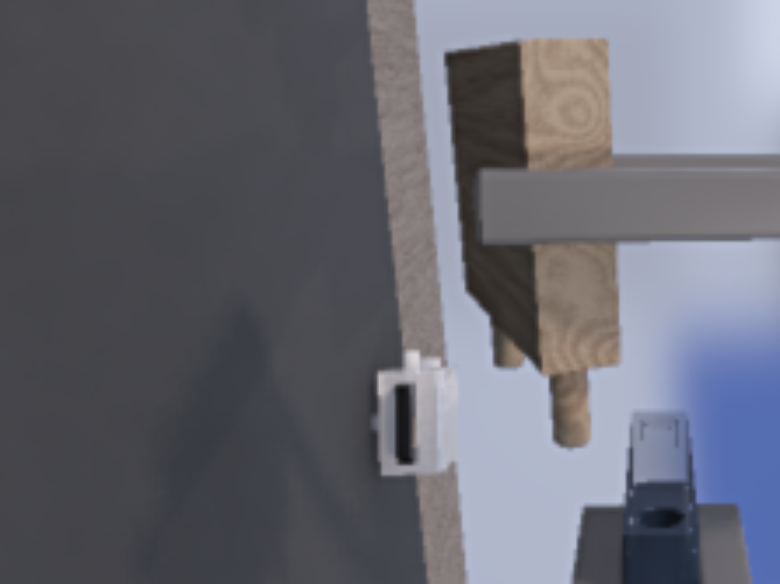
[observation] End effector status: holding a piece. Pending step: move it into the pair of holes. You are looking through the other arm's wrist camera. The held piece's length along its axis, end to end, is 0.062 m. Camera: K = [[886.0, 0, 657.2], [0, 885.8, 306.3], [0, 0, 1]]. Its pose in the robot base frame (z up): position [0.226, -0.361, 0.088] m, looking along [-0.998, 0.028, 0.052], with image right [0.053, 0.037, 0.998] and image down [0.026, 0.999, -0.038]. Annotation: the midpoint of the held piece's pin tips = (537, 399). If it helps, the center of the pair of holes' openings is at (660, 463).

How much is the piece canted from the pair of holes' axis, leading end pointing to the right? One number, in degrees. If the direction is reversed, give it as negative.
1

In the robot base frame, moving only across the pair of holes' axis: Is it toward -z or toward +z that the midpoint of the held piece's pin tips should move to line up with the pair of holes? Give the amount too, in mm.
22 mm +z

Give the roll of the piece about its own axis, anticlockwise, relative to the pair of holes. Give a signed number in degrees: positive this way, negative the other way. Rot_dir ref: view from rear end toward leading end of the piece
23

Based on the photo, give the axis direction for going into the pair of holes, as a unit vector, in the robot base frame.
[-0.20, 0.98, -0.01]

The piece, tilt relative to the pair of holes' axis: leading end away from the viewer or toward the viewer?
Away

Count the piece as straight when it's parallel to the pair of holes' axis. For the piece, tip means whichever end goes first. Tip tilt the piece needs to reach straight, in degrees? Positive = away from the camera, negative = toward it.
-2°

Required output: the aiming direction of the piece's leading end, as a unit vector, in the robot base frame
[-0.23, 0.97, 0.01]

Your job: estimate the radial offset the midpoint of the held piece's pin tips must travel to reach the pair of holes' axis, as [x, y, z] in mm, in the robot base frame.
[4.7, 1.3, 22.1]

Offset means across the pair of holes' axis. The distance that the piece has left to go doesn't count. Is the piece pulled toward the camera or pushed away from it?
pushed

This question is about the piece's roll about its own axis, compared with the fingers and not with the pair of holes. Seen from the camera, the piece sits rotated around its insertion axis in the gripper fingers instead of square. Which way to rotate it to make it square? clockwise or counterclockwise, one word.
clockwise

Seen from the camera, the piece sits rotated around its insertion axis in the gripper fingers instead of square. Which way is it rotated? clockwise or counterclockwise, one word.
counterclockwise

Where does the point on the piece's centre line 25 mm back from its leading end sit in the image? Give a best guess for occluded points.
(527, 266)

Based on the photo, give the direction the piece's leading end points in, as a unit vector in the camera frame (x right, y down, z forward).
[0.03, 0.96, 0.26]

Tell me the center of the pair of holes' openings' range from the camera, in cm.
16.4 cm

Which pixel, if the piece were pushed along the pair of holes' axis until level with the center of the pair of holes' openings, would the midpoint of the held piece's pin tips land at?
(539, 456)

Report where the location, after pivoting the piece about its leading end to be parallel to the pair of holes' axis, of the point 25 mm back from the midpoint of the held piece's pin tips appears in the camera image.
(530, 265)
